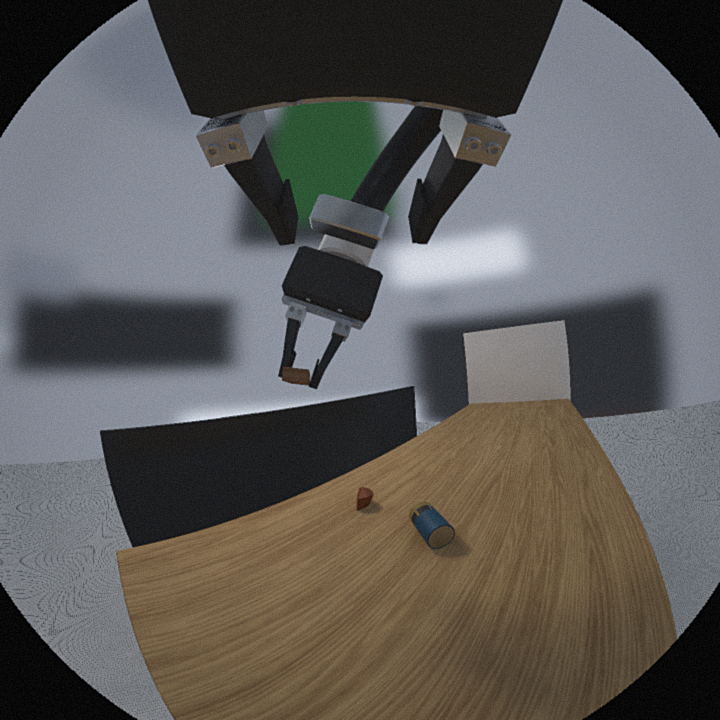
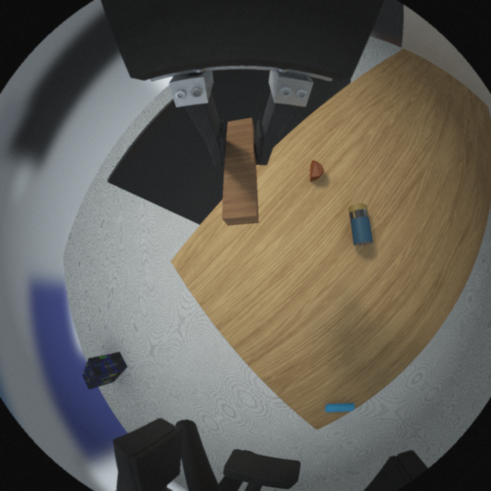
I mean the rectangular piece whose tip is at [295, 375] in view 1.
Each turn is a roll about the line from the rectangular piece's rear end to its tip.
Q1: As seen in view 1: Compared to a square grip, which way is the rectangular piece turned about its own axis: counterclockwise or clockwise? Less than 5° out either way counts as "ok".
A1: Counterclockwise
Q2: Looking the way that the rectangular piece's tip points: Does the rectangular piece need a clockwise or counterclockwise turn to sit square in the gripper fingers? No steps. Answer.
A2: Counterclockwise
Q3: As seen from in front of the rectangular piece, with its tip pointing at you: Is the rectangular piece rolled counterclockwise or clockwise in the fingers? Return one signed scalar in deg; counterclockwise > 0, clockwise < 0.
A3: 12
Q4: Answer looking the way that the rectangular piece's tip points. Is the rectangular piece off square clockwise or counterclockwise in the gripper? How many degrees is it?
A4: Clockwise, 12°
